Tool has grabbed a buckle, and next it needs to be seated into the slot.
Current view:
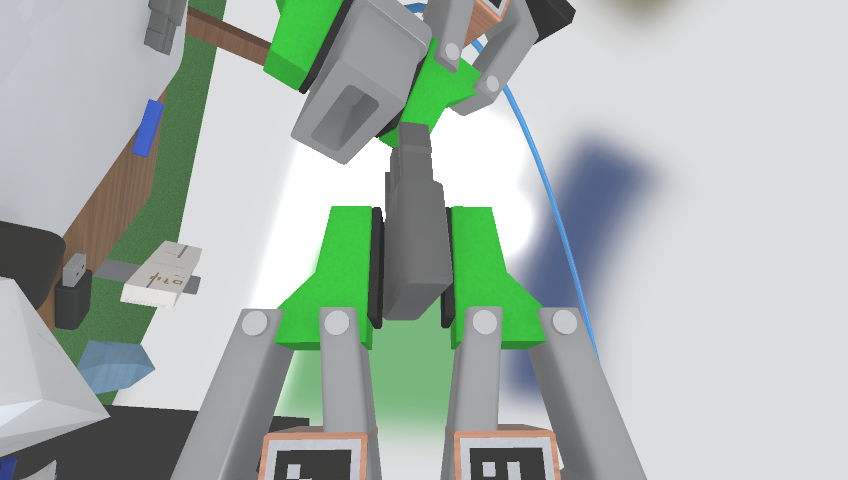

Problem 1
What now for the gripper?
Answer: Tilt the buckle's rear end 14.3° to the left and 4.8° further from the camera, pivoting on its tip. Turn it 20.7° clockwise, as seen from its rear end. Shift the buckle 17.4 mm to the left and 0.8 mm nearer to the camera. Then slide it straight in.

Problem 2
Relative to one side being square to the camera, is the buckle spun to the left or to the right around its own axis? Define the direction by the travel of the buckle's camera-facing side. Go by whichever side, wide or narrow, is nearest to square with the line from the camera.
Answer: Right

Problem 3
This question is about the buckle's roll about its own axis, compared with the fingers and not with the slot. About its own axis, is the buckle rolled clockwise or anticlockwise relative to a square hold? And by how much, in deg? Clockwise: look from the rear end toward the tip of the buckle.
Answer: Clockwise, 13.3°

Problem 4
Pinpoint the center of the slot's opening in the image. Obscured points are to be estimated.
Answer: (342, 121)

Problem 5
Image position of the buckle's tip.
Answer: (404, 152)

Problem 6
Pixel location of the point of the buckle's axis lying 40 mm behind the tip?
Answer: (412, 300)

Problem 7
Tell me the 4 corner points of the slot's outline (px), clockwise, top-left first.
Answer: (348, 82), (381, 103), (337, 152), (308, 137)

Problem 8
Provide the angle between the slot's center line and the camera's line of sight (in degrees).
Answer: 52.2°

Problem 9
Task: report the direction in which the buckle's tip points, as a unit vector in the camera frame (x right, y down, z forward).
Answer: [-0.07, -0.90, 0.44]

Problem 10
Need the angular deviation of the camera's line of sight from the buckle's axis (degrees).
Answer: 51.5°

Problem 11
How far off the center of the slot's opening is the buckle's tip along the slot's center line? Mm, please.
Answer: 1.7 mm

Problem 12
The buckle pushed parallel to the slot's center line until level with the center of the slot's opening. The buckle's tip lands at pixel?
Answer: (406, 147)

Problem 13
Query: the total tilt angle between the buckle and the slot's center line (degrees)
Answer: 15.0°
